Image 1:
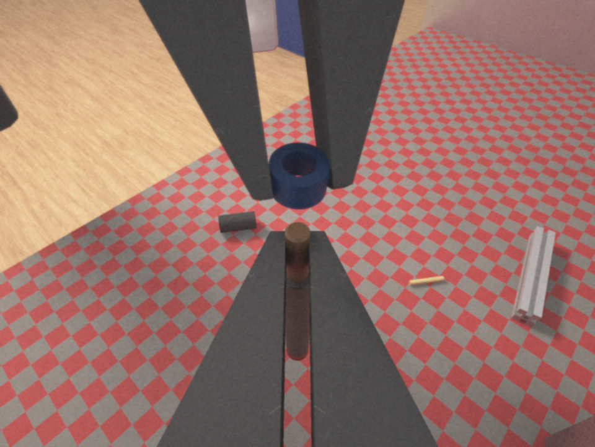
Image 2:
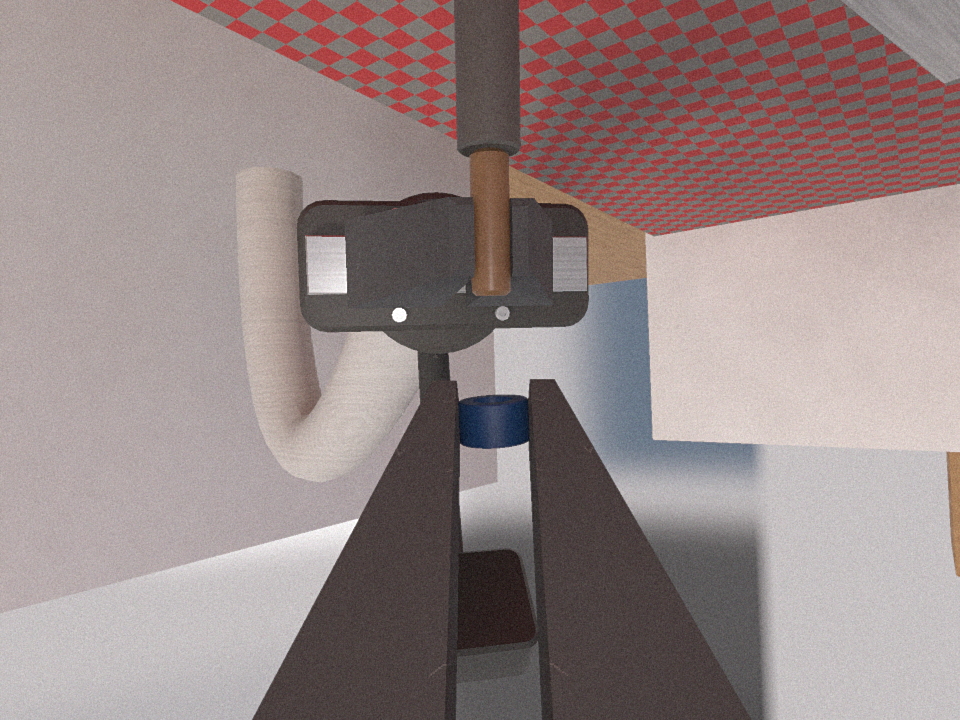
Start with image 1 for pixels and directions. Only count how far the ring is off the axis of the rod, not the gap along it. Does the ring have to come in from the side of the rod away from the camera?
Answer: No
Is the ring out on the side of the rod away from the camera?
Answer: No
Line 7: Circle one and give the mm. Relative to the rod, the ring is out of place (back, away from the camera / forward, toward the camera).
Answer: Forward, toward the camera, 1.3 mm
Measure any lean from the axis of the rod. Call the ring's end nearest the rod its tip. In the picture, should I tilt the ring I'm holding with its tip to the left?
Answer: No
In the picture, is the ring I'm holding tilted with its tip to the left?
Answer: Yes
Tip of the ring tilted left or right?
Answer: Left
